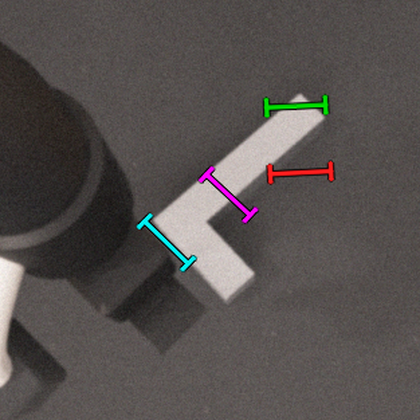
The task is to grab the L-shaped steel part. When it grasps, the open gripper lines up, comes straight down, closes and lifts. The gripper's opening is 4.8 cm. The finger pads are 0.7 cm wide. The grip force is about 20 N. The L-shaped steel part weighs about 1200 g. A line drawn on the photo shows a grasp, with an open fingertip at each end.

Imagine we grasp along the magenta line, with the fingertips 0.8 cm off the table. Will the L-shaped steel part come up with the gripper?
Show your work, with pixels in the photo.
Open fingertips: (206, 174) and (250, 215)
Way in: clear.
The fingers overlap it by 2.0 cm from their tips.
Width at the pads: 2.7 cm
Once gripped, the pads press on it head-on.
Weight: about 1200 g
Center of mass: (235, 196), 1.0 cm horizontally from the middle of where it's gripped
The pads can hold that.
Answer: Yes.
